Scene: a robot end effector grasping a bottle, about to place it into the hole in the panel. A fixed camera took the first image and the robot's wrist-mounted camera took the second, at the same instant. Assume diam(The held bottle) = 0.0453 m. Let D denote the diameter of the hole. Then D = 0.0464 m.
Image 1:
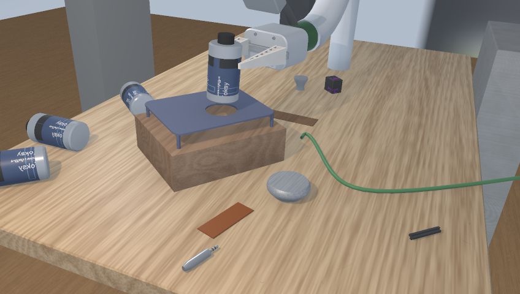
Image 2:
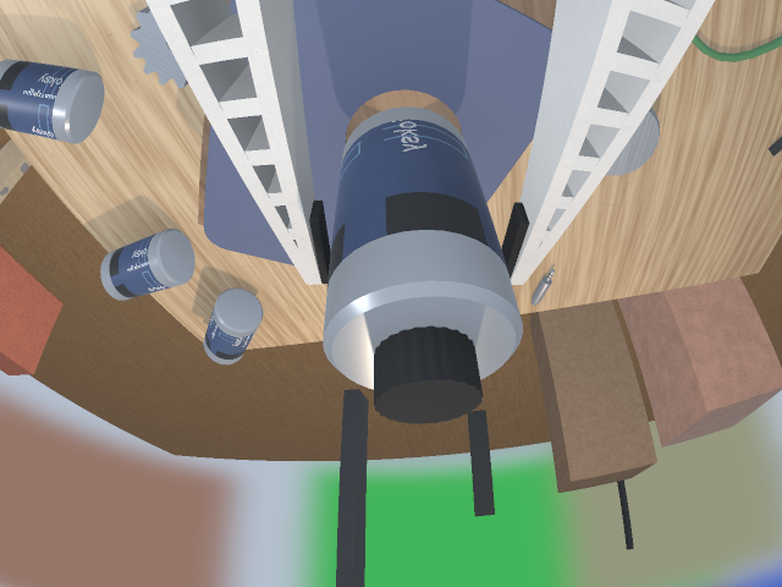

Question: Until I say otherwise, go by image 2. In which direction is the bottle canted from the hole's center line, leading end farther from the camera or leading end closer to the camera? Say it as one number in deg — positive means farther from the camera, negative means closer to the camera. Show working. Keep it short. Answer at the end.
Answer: If it were straight, the bottle would be seen about 34° from end-on
It's seen about 32° from end-on
Its back end leans 34 - 32 = 2° closer to the camera, so its leading end points farther from the camera
Final answer: +2
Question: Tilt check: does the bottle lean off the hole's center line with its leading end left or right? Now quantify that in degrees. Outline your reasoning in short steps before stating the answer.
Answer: Leading end at (405, 161)
50 mm back along its center line: (415, 259)
If it were straight, that would be at (409, 265)
The difference has a component of 6.0 px right
At about 3.69 px/mm, that's 6.0 / 3.69 = 1.6 mm
Its back end leans asin(1.6 / 50) = 2° that way, so its leading end points left
Final answer: left, 2°
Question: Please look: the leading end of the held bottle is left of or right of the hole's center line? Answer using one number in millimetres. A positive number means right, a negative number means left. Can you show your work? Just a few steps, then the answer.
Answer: Leading end at (405, 161), hole at (404, 142)
Gap along the axis ≈ 16.2 mm
Pushed straight in, it lands at (404, 138)
Its miss has a component of 0.3 px right
Scale that way ≈ 2.55 px/mm
Offset = 0.3 / 2.55 = 0.1 mm
Final answer: +0.1
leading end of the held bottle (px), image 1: (222, 98)
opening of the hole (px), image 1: (221, 109)
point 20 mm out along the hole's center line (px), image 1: (221, 96)
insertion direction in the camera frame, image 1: [-0.04, 0.88, 0.47]
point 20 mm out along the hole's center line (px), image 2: (405, 171)
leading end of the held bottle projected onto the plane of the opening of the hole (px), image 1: (222, 108)
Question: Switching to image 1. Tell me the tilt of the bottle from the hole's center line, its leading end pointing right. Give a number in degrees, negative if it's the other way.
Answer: -3
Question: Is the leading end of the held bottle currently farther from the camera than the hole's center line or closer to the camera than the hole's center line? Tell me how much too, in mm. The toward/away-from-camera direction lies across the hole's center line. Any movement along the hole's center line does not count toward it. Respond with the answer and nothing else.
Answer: farther, 1.4 mm
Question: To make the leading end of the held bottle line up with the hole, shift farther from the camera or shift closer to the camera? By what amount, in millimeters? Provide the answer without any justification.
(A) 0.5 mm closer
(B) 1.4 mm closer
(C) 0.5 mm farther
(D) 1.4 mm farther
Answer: B
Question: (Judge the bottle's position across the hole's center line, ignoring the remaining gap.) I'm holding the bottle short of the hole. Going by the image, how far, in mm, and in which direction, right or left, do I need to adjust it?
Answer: 1.2 mm, left
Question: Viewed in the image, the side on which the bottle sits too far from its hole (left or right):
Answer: Right
